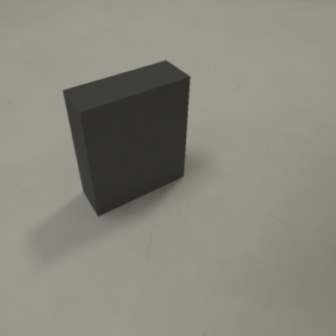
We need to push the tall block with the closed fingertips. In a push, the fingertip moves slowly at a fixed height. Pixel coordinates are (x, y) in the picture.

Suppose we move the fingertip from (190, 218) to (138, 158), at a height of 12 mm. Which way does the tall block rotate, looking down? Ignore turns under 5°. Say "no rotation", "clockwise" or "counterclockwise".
counterclockwise
